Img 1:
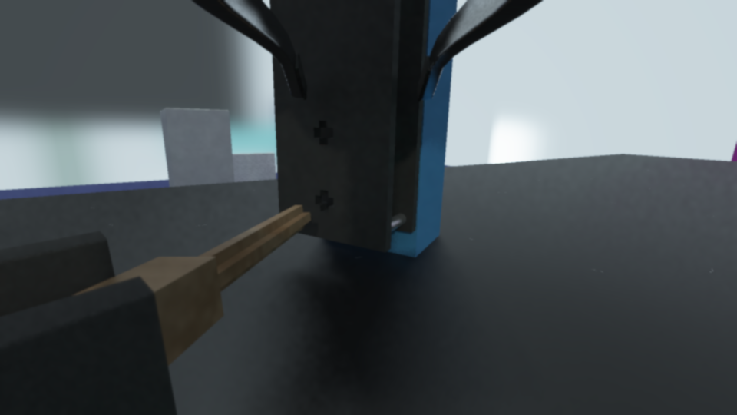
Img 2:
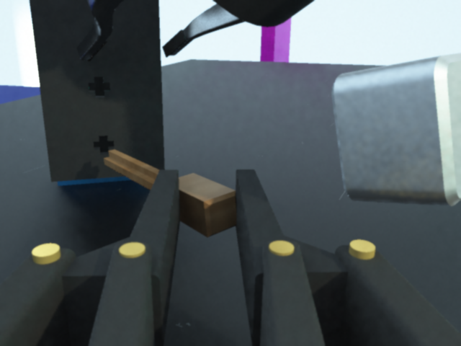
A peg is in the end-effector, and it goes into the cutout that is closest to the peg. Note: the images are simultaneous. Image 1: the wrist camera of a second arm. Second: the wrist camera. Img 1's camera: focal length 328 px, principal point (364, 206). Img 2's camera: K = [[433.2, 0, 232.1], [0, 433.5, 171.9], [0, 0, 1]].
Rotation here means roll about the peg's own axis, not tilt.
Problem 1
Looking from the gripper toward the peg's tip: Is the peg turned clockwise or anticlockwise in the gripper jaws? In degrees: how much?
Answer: Anticlockwise, 6 degrees
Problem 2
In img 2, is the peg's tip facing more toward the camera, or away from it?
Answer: Away
